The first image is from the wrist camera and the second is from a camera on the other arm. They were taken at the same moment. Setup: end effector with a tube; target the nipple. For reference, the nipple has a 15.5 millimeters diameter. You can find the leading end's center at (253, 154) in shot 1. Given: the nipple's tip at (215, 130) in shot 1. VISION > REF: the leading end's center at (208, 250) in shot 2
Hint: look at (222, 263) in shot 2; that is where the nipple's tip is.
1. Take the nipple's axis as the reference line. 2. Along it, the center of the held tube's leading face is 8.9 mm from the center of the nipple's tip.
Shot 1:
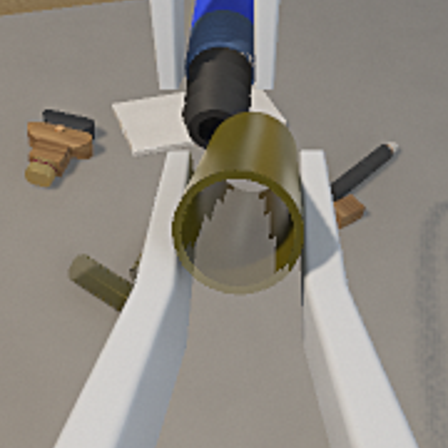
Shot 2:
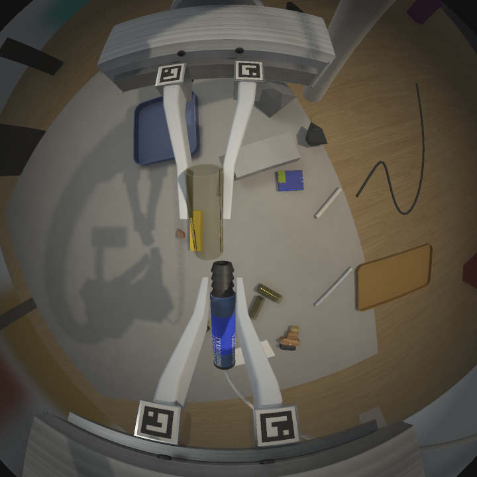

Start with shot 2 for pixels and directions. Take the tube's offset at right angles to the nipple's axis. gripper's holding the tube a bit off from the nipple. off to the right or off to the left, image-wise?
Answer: to the left

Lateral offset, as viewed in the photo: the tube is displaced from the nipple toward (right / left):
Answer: Left

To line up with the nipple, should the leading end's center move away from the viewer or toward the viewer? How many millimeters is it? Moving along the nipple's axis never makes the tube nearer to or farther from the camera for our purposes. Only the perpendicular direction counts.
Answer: 0.3 mm away

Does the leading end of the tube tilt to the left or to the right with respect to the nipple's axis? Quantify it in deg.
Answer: 2° right

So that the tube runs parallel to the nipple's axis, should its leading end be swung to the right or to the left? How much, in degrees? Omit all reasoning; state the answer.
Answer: 2° left

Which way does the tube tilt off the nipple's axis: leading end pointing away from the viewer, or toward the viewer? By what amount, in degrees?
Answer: 31° away

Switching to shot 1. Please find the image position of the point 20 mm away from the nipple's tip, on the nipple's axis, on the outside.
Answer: (209, 196)

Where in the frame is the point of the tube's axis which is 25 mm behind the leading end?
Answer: (247, 184)

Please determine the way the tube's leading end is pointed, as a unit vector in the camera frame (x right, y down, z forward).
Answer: [-0.01, -0.07, 1.00]

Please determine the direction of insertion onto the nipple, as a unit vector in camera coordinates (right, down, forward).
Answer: [-0.02, -0.58, 0.82]

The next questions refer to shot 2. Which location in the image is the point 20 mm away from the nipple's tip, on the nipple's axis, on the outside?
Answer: (222, 232)

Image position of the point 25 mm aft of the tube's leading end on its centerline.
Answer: (206, 217)

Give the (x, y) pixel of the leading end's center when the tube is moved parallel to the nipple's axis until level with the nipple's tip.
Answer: (209, 263)

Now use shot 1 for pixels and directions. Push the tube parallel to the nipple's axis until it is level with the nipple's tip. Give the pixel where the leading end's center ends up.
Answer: (253, 127)
